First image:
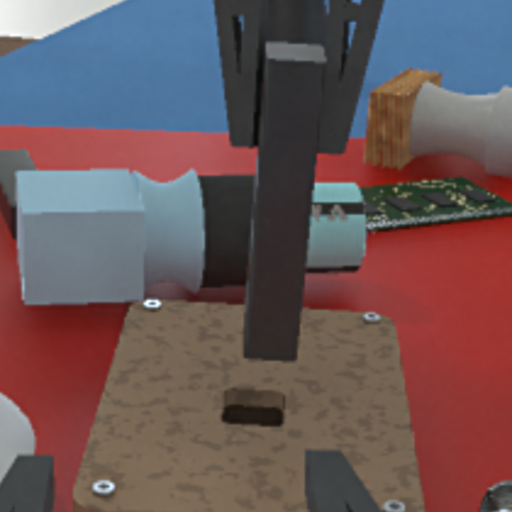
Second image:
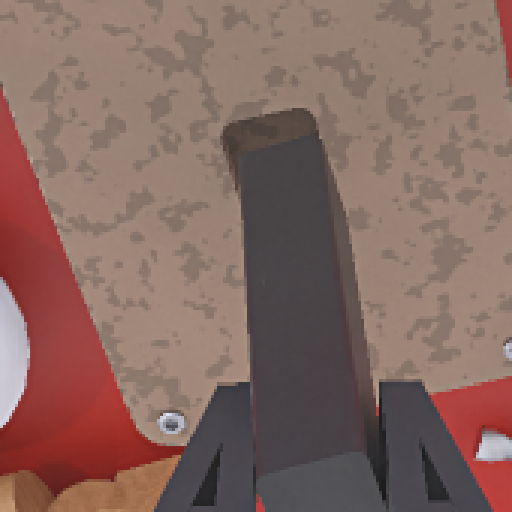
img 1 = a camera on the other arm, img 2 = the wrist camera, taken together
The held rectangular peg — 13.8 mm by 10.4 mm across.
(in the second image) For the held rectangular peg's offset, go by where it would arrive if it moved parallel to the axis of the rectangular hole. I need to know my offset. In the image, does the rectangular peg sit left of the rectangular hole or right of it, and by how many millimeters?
Right of it, 1.7 mm

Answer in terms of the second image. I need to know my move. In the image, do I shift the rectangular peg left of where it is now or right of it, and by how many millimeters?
Left of it, 1.7 mm

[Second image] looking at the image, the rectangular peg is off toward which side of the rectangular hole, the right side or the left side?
the right side

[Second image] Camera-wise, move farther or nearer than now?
Farther

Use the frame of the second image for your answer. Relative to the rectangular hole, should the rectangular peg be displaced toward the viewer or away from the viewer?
Away from the viewer

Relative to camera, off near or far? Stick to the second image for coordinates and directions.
Near

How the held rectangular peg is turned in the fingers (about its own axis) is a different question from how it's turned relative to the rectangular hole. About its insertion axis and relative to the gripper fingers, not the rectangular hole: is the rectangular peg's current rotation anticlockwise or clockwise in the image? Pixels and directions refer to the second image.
anticlockwise
